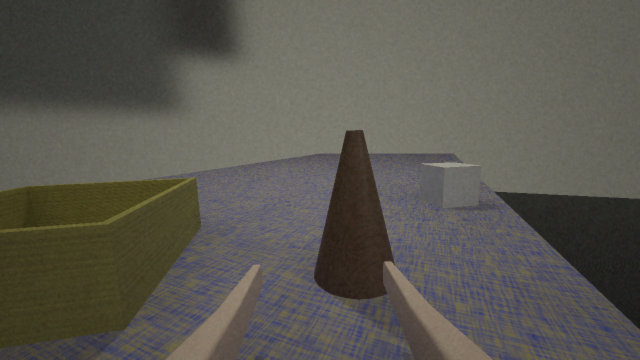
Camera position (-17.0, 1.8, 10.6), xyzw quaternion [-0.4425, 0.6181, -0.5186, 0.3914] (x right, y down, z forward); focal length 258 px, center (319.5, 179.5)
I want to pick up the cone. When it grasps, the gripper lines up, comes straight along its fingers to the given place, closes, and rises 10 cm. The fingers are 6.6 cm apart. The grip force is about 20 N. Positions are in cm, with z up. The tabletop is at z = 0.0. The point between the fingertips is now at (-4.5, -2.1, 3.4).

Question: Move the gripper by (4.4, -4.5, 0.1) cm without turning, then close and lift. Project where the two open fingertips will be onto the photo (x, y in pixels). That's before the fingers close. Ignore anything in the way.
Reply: (317, 235) and (404, 232)

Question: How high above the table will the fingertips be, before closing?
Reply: 3.5 cm

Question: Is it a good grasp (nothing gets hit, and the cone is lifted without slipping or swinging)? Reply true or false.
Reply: true
